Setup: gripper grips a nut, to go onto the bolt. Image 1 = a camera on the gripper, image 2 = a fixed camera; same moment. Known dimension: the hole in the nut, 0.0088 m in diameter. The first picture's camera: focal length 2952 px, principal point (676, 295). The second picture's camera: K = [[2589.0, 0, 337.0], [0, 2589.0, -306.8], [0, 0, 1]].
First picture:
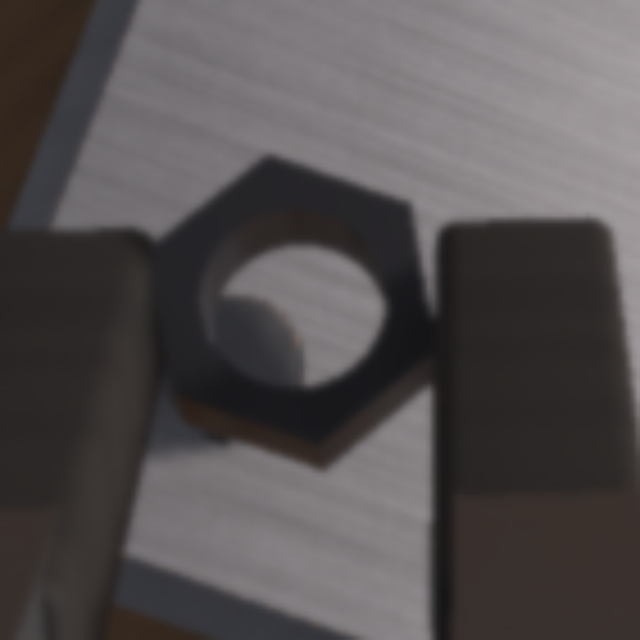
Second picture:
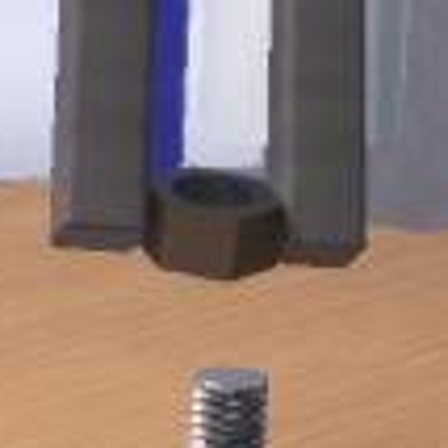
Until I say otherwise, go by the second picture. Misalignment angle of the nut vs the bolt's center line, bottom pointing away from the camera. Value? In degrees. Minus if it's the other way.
9.3

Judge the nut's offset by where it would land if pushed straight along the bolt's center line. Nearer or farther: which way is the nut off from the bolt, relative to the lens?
Nearer

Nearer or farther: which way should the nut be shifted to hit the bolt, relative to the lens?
Farther

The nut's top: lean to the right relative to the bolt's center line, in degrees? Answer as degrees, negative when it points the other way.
5.6

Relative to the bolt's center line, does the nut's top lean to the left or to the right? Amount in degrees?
5.6° right
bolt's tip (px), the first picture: (233, 364)
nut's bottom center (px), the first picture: (300, 331)
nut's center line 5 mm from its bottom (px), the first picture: (295, 306)
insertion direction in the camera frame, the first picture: [-0.14, 0.07, 0.99]
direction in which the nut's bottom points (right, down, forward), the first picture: [-0.07, 0.25, 0.97]
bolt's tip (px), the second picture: (231, 376)
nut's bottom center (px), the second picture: (205, 255)
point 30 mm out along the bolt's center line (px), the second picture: (244, 81)
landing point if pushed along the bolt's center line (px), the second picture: (199, 379)
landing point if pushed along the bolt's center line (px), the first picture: (297, 345)
